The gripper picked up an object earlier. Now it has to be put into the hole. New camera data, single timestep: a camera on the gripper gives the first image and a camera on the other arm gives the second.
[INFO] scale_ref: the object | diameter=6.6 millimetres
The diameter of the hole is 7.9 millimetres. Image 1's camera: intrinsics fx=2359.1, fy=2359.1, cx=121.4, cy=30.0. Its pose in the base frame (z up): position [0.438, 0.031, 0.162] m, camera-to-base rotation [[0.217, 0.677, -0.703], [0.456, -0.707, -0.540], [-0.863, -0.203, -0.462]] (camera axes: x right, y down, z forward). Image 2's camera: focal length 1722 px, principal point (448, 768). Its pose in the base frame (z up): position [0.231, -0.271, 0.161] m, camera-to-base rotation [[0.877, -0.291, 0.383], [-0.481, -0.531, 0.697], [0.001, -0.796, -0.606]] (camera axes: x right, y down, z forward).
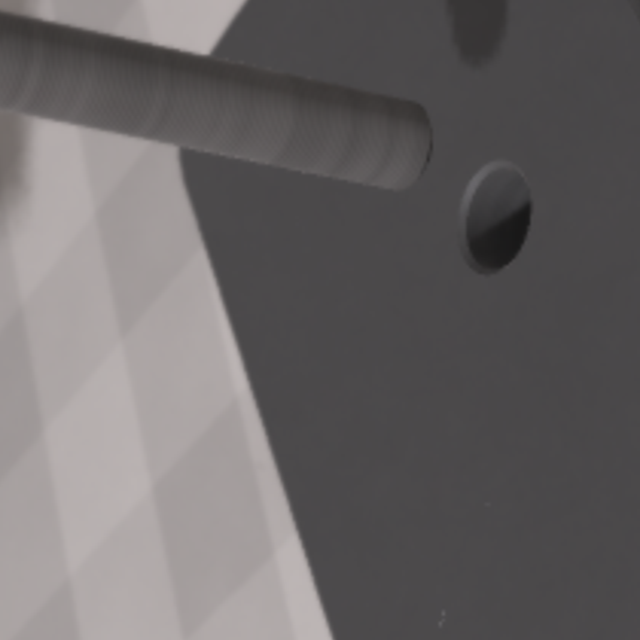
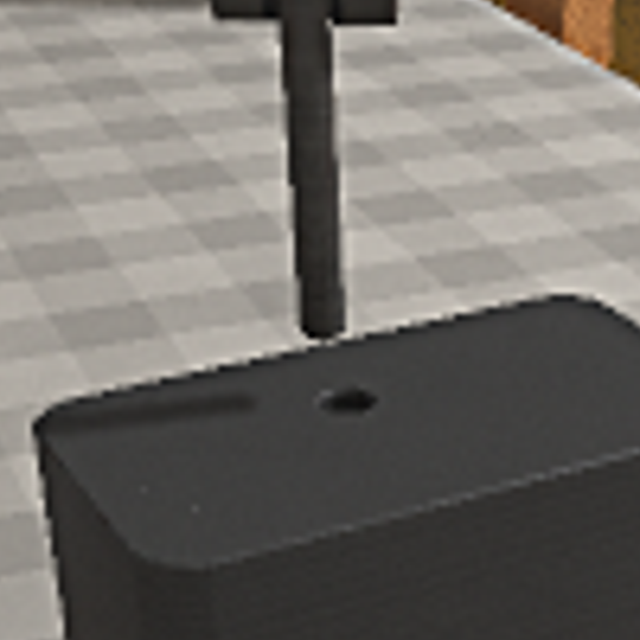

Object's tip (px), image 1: (412, 147)
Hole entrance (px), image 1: (493, 217)
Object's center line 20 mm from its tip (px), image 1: (172, 96)
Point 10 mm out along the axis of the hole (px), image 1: (385, 194)
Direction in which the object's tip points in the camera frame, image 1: [0.89, 0.20, 0.42]
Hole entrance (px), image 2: (346, 400)
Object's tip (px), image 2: (323, 332)
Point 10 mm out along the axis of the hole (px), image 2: (343, 335)
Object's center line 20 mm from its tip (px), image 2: (314, 194)
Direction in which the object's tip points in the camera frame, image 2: [0.01, 0.77, 0.64]
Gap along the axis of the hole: 9.3 mm
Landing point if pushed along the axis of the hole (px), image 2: (325, 393)
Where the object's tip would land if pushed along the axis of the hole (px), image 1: (512, 169)
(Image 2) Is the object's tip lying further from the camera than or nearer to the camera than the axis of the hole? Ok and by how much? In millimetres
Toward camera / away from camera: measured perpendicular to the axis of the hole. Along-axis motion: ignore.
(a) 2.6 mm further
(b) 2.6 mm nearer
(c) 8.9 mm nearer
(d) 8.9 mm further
a
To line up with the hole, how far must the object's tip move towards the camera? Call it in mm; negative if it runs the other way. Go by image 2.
2.6
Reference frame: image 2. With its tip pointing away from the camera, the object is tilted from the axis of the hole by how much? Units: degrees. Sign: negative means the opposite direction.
3
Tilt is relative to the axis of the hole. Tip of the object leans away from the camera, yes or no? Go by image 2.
Yes
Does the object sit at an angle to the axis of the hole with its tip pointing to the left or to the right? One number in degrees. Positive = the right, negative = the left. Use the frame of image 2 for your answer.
1
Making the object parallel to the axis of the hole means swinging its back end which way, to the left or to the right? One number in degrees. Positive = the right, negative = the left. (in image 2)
1
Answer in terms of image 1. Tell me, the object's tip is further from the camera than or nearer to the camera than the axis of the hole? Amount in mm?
1.1 mm nearer
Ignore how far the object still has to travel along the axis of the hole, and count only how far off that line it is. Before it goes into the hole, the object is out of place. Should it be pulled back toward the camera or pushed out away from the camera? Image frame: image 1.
Pushed out
